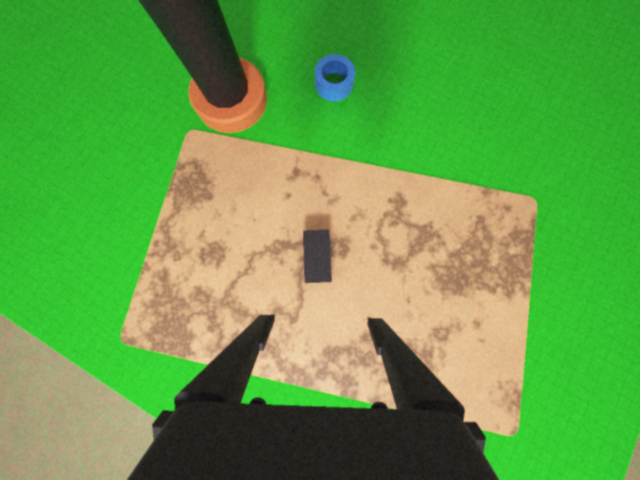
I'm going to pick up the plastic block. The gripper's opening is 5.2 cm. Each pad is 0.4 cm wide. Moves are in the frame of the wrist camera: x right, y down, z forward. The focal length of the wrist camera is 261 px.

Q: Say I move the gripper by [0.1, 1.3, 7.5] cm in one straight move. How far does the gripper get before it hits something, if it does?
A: All the way
